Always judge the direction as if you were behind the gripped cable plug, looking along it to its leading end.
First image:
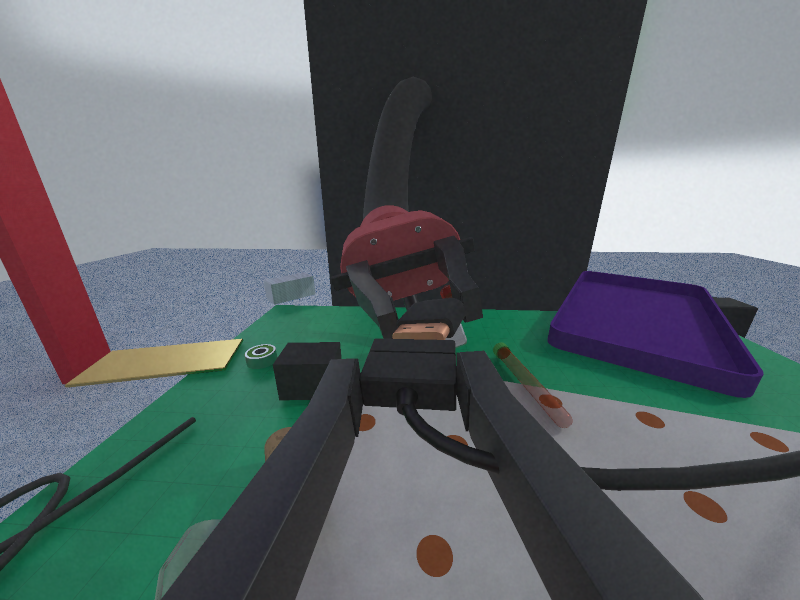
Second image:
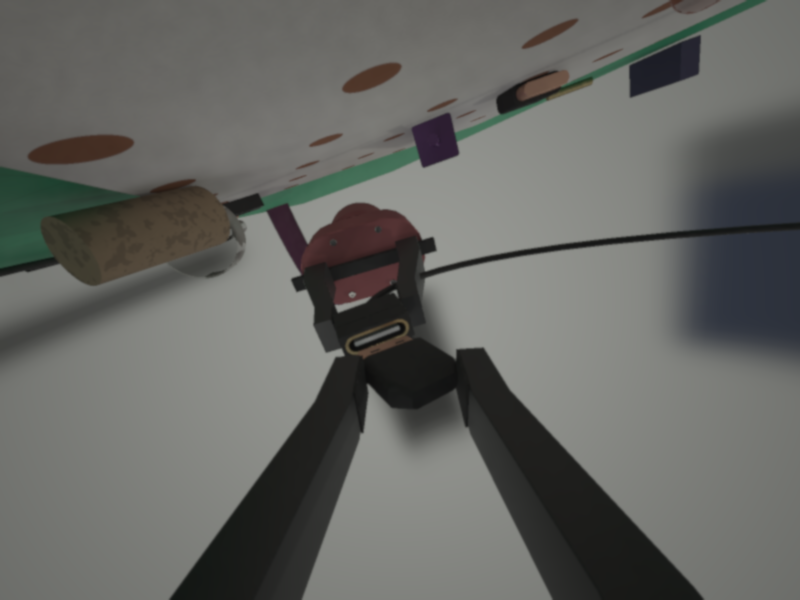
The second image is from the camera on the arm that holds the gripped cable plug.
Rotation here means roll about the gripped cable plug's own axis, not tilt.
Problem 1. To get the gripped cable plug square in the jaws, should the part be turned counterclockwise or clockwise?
counterclockwise
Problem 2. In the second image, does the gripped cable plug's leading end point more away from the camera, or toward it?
away
